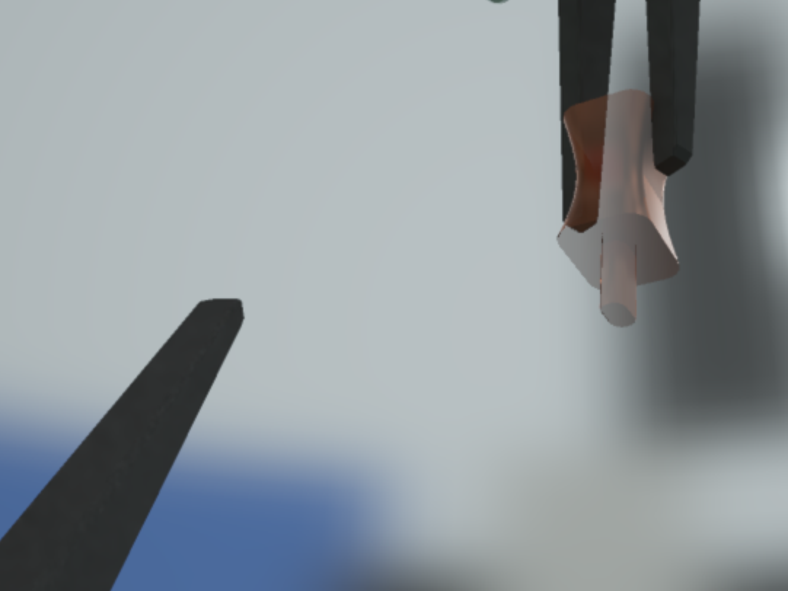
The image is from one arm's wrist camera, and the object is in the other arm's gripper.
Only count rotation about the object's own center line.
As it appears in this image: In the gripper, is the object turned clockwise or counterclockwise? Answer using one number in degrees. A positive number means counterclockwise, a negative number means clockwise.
-24
